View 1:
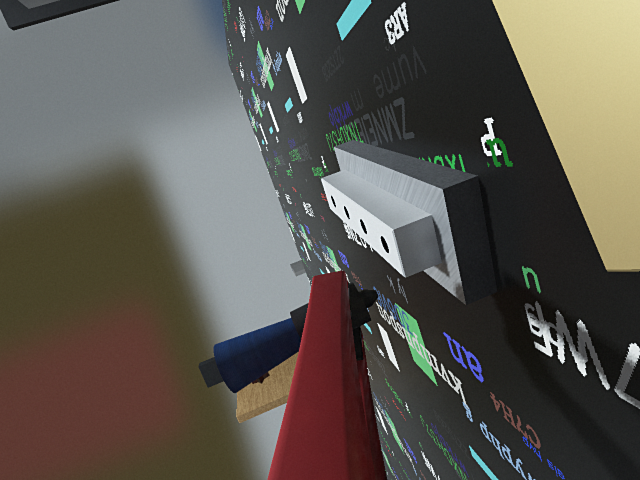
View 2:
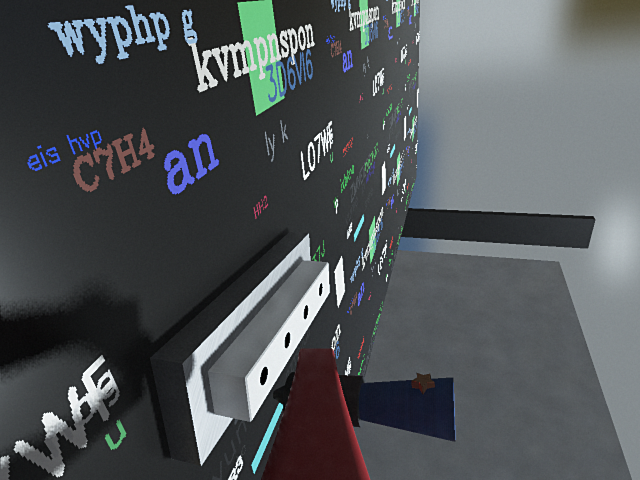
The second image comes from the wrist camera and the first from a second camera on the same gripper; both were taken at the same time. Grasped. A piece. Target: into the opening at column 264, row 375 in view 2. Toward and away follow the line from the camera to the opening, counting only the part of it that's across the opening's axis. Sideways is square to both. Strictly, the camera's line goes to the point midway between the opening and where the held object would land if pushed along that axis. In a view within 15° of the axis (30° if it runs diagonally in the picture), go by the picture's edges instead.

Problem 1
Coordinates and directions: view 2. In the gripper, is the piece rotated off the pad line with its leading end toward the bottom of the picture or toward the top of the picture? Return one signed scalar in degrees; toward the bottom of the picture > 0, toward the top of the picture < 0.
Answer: 6
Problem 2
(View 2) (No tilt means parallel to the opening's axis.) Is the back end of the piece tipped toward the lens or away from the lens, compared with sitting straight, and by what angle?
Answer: Toward the lens, 3°
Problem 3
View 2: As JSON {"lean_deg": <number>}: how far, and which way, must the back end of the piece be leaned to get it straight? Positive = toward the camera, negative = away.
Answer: {"lean_deg": -3}
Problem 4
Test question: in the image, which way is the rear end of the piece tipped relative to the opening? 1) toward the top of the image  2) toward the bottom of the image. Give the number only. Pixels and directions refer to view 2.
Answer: 1
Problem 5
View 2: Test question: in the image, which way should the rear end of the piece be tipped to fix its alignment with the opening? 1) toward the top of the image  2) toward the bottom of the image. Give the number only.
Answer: 2
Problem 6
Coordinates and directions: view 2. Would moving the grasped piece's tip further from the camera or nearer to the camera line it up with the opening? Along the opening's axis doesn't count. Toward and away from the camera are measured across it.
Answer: Further
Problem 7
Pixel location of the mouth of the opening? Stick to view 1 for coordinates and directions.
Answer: [384, 244]
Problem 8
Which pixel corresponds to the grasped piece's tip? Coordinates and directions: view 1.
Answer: [376, 293]
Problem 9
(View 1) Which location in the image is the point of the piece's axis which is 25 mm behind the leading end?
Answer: [308, 327]
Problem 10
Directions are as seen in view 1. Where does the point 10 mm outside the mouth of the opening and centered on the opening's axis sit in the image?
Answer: [359, 254]
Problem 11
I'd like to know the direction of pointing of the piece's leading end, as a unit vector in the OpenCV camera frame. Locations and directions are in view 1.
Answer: [0.90, -0.43, 0.08]
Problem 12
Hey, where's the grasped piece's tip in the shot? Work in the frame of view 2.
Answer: [274, 394]
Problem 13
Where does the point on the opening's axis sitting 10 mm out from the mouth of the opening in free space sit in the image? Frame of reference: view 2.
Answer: [289, 380]
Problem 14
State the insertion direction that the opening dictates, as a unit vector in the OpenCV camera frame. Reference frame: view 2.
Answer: [-0.96, -0.06, 0.28]
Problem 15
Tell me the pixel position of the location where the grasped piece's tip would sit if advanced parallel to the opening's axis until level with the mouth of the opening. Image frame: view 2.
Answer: [241, 388]
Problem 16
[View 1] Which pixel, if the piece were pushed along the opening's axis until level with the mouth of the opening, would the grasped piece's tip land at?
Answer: [408, 280]
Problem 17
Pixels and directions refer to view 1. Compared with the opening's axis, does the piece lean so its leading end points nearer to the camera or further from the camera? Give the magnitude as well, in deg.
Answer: 4° nearer
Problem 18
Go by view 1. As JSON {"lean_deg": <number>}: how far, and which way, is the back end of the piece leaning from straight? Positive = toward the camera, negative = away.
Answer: {"lean_deg": -4}
